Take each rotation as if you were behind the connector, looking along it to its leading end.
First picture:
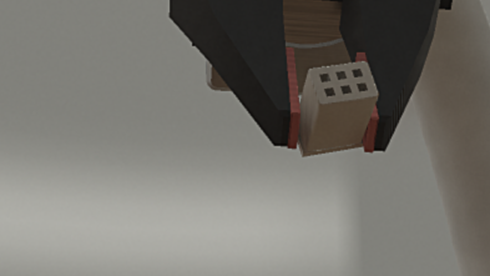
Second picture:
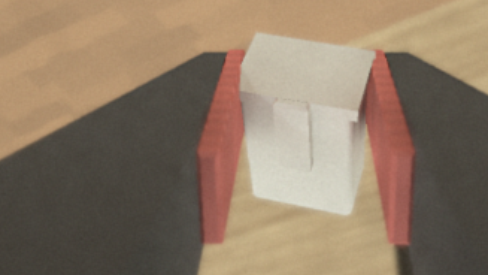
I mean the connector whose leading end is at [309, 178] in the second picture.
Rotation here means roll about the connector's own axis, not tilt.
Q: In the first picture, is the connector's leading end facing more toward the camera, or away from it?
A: toward

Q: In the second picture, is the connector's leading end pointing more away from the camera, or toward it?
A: away

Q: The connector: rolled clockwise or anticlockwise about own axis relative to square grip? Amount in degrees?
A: clockwise, 15.0 degrees
